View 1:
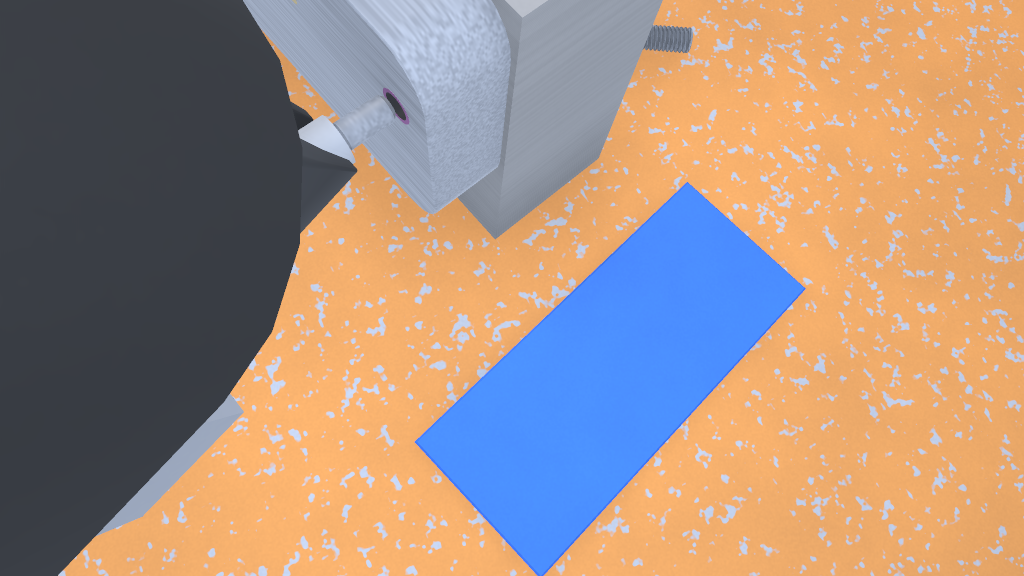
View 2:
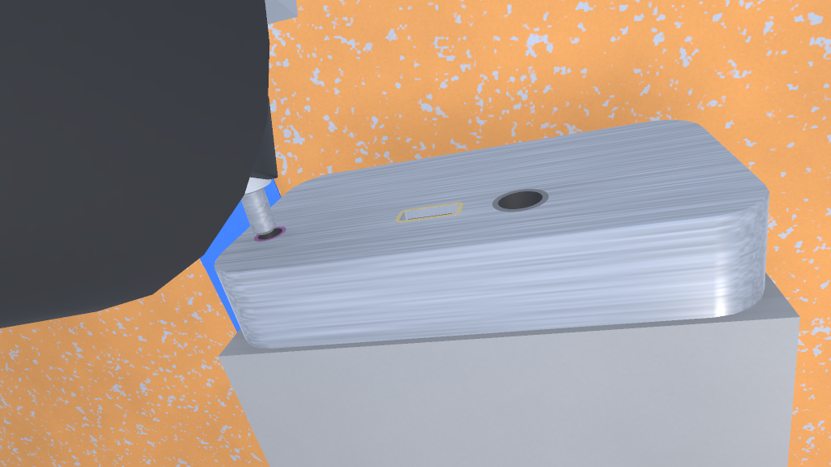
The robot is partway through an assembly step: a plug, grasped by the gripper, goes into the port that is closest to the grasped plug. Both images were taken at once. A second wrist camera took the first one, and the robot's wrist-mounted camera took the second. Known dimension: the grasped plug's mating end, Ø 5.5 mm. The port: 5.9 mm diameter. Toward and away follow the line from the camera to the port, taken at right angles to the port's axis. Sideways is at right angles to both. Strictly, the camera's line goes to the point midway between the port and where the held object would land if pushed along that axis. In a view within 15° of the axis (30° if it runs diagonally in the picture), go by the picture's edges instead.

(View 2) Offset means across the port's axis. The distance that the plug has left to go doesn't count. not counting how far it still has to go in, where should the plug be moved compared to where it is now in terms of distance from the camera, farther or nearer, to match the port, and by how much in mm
farther, 1 mm

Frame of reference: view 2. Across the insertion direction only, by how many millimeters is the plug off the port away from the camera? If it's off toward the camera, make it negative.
-1 mm

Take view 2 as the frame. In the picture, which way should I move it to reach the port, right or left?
right

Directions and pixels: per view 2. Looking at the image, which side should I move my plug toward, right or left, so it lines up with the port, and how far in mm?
Right, 1 mm
